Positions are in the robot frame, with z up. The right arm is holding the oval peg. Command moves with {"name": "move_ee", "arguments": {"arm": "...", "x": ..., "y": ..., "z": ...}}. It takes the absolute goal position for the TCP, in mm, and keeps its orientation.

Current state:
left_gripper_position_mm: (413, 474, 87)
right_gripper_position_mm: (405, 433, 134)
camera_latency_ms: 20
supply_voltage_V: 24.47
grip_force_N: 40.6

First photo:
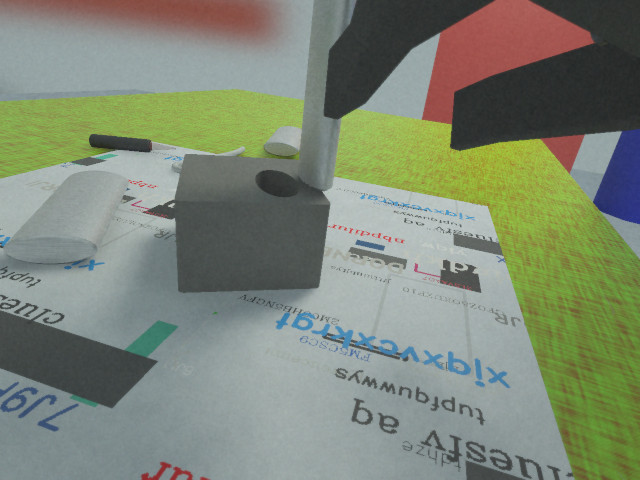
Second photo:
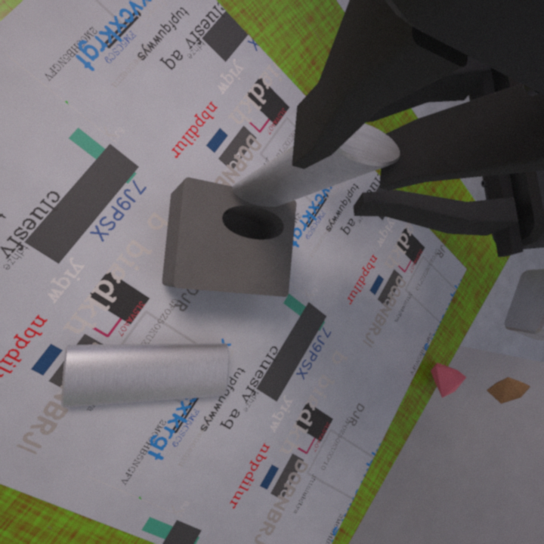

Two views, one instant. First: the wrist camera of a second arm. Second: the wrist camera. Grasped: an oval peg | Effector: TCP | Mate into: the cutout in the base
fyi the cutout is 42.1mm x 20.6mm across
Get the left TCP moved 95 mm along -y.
{"name": "move_ee", "arguments": {"arm": "left", "x": 413, "y": 379, "z": 87}}
